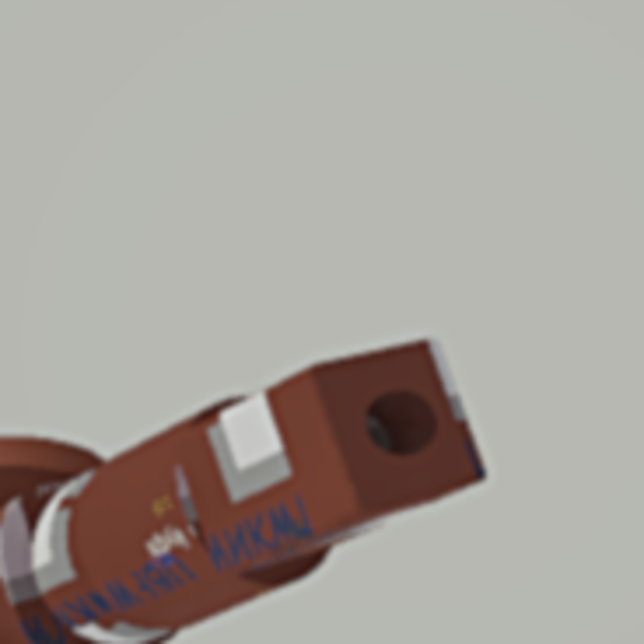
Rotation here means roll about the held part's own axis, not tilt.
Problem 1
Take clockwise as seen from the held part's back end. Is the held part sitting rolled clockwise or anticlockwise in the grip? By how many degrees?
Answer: clockwise, 30°
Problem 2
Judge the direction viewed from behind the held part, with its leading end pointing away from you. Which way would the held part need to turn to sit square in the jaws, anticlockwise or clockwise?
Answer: anticlockwise
